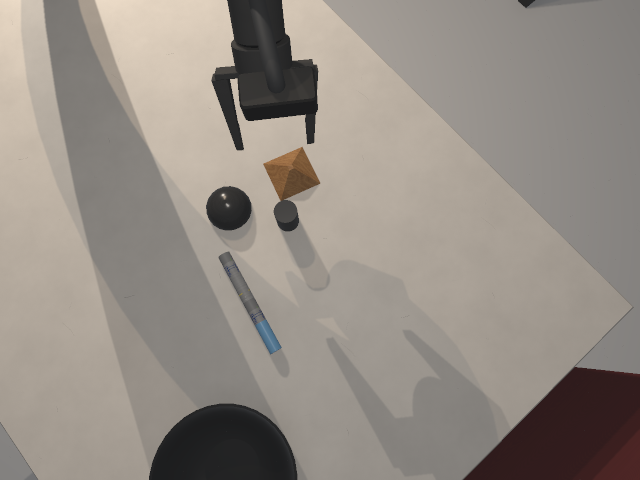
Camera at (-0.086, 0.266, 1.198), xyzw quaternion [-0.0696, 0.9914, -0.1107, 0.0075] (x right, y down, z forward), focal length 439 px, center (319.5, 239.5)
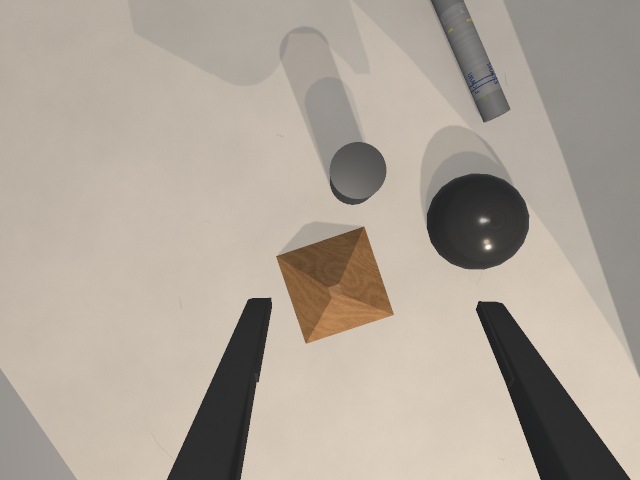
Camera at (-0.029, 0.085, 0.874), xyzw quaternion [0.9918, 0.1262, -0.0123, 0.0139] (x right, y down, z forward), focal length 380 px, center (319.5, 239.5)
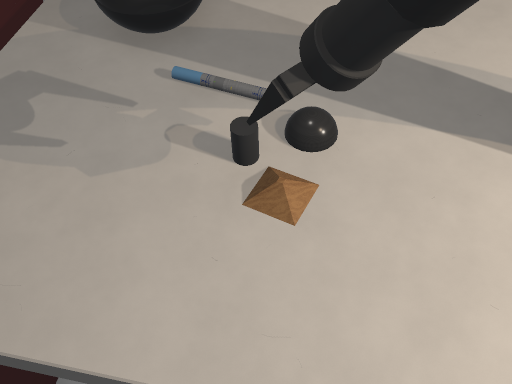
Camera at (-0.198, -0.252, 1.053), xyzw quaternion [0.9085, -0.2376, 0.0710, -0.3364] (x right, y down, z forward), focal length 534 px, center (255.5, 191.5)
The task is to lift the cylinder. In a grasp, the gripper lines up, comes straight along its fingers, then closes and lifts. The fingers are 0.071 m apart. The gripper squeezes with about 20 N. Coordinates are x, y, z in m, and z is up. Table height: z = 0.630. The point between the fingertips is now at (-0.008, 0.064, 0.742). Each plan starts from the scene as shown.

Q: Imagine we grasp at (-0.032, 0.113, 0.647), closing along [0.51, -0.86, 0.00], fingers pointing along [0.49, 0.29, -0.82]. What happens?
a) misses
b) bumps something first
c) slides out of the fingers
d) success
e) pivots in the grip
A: c

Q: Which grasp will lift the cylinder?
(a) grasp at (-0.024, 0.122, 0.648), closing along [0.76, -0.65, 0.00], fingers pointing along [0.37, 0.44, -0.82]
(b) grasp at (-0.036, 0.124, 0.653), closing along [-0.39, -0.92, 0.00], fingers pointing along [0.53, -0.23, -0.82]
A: (a)

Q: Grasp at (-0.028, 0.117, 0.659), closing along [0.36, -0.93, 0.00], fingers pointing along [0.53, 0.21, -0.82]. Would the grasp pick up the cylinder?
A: Yes.

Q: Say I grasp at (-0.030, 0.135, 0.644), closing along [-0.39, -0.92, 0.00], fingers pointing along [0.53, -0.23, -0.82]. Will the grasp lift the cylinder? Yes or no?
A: No

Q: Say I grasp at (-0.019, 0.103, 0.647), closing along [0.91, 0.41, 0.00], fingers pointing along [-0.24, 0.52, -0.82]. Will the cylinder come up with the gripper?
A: No.

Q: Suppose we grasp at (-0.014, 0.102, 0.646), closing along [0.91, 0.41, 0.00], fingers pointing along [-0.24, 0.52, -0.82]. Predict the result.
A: The fingers miss it, and close on air.

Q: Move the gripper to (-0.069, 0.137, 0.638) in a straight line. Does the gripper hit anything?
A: Yes

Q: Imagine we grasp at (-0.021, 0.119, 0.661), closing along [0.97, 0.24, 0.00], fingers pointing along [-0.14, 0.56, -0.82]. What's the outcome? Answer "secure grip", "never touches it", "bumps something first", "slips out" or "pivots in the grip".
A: secure grip

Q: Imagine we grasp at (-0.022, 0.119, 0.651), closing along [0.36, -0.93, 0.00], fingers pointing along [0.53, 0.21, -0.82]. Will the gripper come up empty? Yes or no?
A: No

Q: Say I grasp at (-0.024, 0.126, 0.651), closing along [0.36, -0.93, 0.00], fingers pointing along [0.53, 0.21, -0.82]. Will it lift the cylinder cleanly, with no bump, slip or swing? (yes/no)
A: yes
